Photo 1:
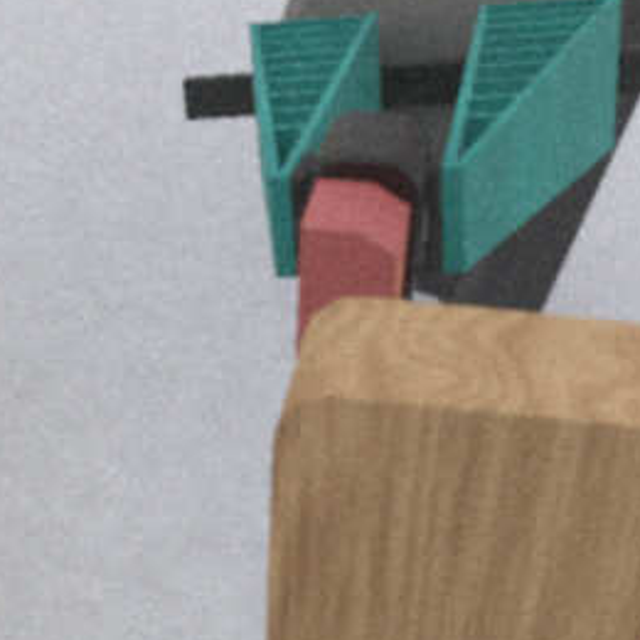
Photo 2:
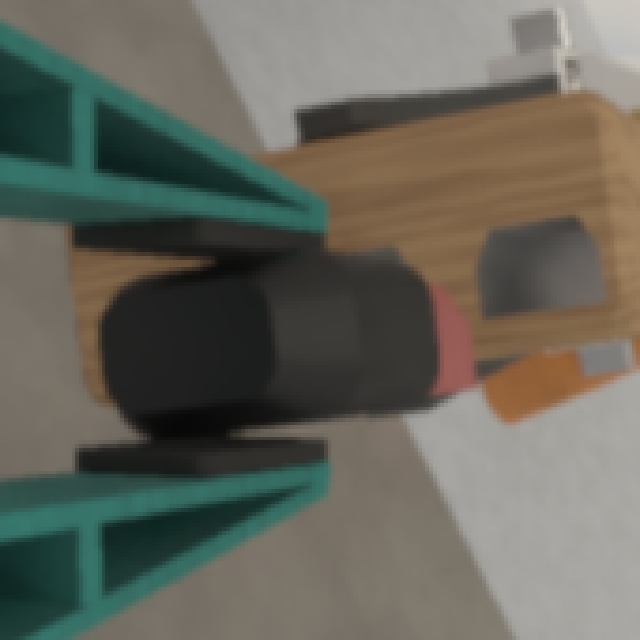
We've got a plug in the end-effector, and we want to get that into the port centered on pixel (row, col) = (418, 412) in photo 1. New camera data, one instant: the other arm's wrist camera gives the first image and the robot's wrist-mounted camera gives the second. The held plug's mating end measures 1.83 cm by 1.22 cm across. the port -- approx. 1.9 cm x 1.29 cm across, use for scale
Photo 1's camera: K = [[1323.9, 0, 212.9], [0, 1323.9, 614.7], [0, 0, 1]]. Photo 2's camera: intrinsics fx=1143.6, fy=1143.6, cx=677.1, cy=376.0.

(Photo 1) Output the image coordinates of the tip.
(345, 300)
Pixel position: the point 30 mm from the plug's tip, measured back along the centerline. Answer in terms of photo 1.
(371, 203)
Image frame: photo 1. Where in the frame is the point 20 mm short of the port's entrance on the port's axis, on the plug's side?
(426, 324)
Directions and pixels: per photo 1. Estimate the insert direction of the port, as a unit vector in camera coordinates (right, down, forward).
[-0.19, 0.64, -0.75]
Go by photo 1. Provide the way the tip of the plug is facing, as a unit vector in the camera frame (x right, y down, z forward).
[-0.20, 0.63, -0.75]
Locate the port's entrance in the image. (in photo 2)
(537, 266)
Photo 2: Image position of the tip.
(398, 346)
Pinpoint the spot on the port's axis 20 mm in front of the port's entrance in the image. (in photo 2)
(482, 256)
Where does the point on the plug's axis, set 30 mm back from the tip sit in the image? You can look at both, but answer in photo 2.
(238, 346)
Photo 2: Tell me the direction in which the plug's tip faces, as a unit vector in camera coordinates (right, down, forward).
[0.23, -0.03, 0.97]
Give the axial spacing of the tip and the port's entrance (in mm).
35.0 mm
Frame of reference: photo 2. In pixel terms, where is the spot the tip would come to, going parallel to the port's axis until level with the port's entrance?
(511, 345)
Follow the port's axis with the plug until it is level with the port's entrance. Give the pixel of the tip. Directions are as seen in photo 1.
(305, 452)
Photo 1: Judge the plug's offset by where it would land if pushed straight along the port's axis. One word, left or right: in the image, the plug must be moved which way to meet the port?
right
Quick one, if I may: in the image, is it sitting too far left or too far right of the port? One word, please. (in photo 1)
left
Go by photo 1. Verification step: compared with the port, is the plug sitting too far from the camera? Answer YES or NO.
YES
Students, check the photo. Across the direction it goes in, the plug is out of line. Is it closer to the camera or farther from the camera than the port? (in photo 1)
Farther
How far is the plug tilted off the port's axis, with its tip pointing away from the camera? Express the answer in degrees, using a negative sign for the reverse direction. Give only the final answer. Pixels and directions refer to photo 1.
-0.2
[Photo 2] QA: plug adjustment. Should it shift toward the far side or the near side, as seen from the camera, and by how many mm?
Near side, 3.0 mm
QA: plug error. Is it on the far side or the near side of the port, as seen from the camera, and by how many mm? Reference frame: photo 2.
Far side, 3.0 mm
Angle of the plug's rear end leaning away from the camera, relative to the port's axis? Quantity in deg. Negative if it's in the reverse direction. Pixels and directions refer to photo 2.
0.3
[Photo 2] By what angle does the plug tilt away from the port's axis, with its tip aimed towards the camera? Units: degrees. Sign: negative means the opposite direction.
0.3
